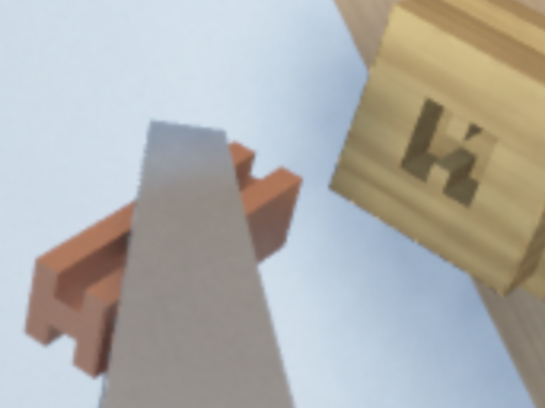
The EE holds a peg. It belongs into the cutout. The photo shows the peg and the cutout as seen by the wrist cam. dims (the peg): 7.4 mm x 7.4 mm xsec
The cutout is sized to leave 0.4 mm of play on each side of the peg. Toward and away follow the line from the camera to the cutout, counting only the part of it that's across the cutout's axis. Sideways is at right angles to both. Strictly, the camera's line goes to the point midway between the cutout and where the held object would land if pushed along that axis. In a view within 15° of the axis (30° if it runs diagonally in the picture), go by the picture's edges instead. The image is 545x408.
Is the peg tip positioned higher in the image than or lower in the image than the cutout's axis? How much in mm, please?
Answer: higher, 5 mm
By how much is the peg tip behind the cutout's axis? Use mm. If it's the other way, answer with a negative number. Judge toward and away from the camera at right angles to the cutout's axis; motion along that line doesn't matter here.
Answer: 6
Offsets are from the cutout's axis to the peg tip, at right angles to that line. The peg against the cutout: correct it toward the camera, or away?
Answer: toward the camera
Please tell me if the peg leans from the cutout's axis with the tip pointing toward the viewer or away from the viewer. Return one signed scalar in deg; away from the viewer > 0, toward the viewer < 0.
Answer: -2
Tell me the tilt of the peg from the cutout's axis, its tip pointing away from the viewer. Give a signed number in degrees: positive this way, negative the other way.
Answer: -2
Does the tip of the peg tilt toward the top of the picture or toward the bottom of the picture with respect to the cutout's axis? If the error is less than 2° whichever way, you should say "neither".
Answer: up
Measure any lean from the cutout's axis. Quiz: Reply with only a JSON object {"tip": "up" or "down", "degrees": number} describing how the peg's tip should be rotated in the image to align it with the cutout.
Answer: {"tip": "down", "degrees": 3}
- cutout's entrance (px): [447, 153]
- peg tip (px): [261, 192]
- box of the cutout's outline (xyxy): [400, 101, 497, 204]
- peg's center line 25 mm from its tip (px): [82, 308]
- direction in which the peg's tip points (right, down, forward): [0.60, -0.38, 0.71]
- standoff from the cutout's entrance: 20 mm
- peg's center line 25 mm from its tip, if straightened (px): [79, 289]
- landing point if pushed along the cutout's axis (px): [378, 130]
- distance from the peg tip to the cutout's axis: 8 mm
